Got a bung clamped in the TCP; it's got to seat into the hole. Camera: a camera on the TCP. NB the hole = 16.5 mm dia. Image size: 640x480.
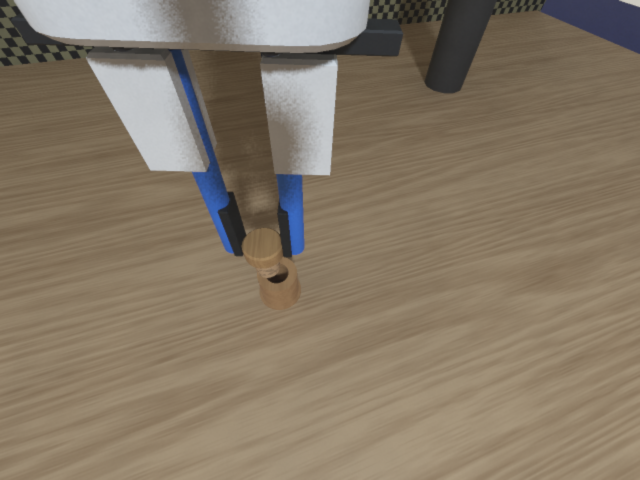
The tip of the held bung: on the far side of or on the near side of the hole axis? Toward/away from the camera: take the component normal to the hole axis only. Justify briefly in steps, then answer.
Tip at [268, 267], hole at [277, 273]
Gap along the axis ≈ 31.6 mm
Pushed straight in, it lands at [273, 290]
Its miss has a component of 16.5 px to the near side
Scale that way ≈ 1.24 px/mm
Offset = 16.5 / 1.24 = 13.3 mm
So: near side
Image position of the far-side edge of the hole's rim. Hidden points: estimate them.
[275, 263]
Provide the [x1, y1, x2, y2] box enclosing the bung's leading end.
[256, 257, 279, 277]
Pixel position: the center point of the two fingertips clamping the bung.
[264, 246]
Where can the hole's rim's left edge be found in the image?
[265, 275]
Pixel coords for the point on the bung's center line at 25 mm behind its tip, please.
[262, 243]
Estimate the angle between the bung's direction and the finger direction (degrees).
0 degrees
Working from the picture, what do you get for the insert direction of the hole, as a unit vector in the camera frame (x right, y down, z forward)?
[-0.02, 0.59, 0.80]
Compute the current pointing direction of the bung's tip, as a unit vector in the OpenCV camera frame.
[-0.02, 0.59, 0.80]
